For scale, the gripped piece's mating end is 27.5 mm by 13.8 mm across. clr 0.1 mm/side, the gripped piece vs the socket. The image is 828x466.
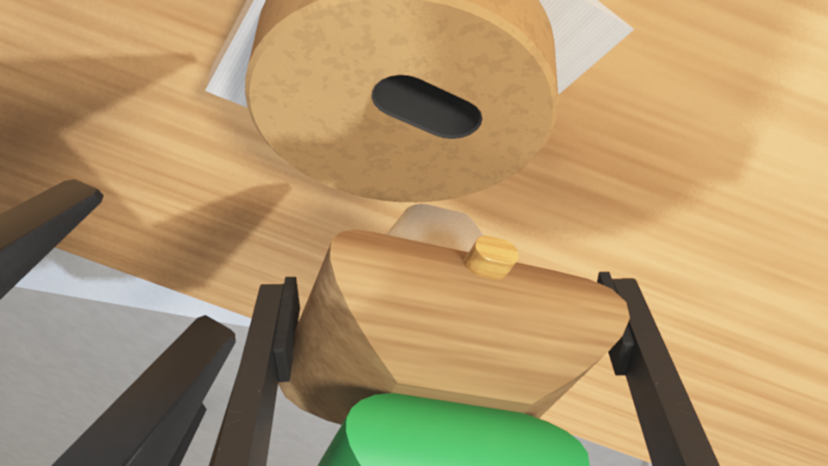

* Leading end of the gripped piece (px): x=437, y=219
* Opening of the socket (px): x=427, y=108
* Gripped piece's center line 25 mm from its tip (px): x=441, y=310
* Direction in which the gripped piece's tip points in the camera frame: [-0.01, -0.76, 0.65]
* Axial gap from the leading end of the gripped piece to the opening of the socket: 0.0279 m
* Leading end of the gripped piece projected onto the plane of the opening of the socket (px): x=441, y=126

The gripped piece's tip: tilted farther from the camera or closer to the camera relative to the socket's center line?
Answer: Farther

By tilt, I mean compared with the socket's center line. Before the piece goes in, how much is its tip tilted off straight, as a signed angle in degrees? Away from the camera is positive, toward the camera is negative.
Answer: +8°

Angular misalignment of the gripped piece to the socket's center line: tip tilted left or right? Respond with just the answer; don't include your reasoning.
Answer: Left

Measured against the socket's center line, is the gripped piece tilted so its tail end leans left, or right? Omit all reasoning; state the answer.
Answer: Right

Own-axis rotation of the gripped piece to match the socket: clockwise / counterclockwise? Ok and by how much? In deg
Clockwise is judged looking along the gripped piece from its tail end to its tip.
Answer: 12° clockwise

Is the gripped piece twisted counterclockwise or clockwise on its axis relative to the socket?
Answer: Counterclockwise

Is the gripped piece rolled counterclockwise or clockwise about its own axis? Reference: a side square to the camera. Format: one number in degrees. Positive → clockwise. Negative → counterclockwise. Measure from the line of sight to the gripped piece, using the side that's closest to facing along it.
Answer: +22

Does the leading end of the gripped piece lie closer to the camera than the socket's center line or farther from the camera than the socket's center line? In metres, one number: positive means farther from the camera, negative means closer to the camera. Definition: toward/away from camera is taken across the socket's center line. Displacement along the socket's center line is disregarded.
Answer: +0.0063

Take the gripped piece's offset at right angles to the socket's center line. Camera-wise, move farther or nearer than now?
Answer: Nearer

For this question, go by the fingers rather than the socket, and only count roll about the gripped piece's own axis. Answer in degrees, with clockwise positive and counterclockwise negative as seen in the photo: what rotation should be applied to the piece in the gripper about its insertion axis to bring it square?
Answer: -19°
